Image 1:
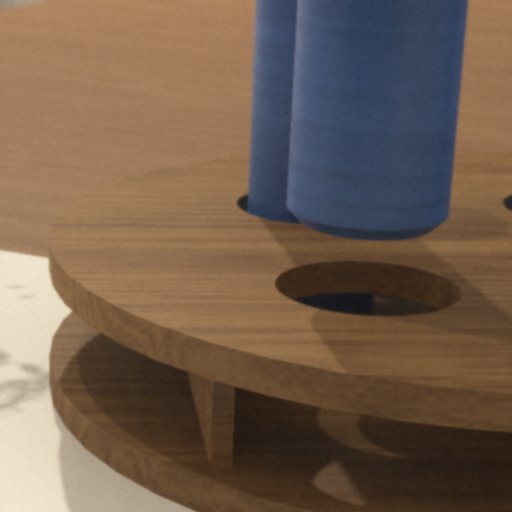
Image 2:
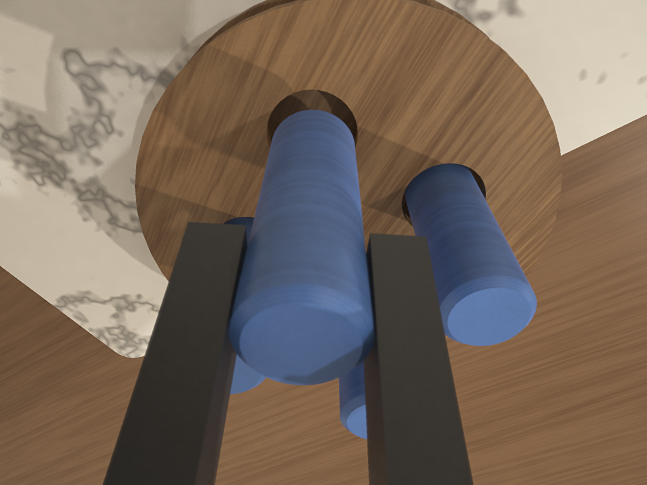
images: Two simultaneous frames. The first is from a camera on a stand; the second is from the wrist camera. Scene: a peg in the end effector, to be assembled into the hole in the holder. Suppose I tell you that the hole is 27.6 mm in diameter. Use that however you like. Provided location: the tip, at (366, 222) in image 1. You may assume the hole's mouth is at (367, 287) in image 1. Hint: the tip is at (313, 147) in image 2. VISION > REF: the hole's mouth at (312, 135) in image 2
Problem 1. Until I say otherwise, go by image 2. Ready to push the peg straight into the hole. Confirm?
Yes. It's lined up and straight, so push it straight in.
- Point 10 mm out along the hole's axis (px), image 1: (372, 221)
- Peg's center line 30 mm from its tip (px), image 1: (381, 13)
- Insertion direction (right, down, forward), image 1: [-0.04, 0.94, 0.33]
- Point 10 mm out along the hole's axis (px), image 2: (311, 149)
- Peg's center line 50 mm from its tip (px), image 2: (306, 255)
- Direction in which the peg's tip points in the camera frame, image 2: [0.01, -0.60, 0.80]
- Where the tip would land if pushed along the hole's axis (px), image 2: (314, 133)
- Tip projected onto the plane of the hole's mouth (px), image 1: (362, 286)

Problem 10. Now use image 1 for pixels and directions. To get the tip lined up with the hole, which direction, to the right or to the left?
Right

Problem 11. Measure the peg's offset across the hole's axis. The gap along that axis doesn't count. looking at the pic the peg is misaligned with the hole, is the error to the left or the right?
to the left
